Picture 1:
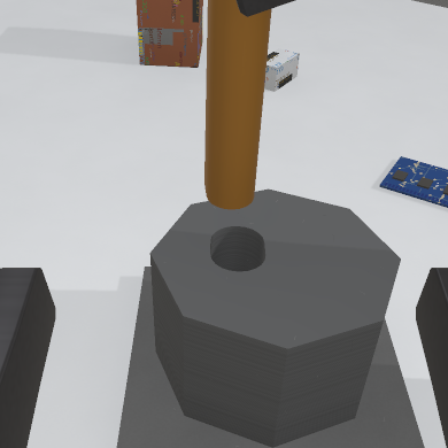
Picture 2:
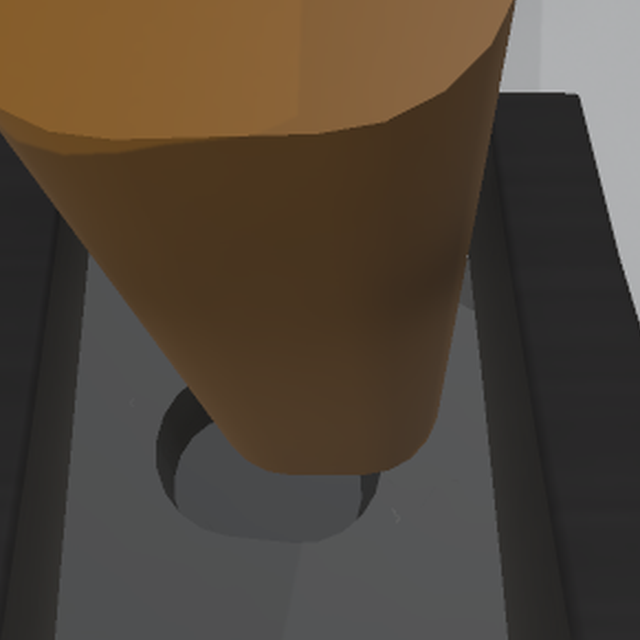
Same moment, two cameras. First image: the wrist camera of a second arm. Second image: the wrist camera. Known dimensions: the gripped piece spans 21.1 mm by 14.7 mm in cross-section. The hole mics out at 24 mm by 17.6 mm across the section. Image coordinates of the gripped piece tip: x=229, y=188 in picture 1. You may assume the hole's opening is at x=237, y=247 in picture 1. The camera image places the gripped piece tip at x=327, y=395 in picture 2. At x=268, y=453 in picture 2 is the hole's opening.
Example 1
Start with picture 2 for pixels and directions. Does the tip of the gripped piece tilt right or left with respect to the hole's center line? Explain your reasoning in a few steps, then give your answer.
Tip at x=327, y=395
50 mm back along its center line: x=293, y=256
If it were straight, that would be at x=360, y=260
The difference has a component of 66.4 px left
At about 16.14 px/mm, that's 66.4 / 16.14 = 4.1 mm
Its top leans asin(4.1 / 50) = 5° that way, so its tip points right
Final answer: Right
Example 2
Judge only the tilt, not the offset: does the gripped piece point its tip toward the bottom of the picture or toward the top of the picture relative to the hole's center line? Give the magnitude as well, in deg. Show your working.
Tip at x=327, y=395
50 mm back along its center line: x=293, y=256
If it were straight, that would be at x=360, y=260
The difference has a component of 4.9 px toward the top of the picture
At about 15.69 px/mm, that's 4.9 / 15.69 = 0.3 mm
Its top leans asin(0.3 / 50) = 0° that way
Final answer: 0 degrees
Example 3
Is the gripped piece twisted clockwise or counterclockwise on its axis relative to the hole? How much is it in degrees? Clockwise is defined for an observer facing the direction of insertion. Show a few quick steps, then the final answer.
Across its tip, its midline runs from x=217, y=397 to x=438, y=393
Matched to the hole, that would run from x=218, y=385 to x=437, y=405
So it's rolled about 6° counterclockwise
Final answer: 6 degrees counterclockwise
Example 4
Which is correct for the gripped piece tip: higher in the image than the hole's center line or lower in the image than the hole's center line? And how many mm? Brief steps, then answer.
Tip at x=327, y=395, hole at x=268, y=453
Gap along the axis ≈ 19.0 mm
Pushed straight in, it lands at x=319, y=425
Its miss has a component of 28.4 px toward the top of the picture
Scale that way ≈ 9.55 px/mm
Offset = 28.4 / 9.55 = 3.0 mm
Final answer: 3.0 mm higher
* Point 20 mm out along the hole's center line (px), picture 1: x=241, y=194
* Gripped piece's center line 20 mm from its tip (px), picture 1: x=232, y=130
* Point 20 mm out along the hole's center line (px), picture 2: x=269, y=425
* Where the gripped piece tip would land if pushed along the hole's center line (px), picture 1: x=226, y=238
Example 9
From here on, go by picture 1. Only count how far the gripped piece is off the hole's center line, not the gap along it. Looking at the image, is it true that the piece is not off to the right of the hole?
Yes
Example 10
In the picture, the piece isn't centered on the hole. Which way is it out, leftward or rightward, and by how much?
Leftward, 3.8 mm
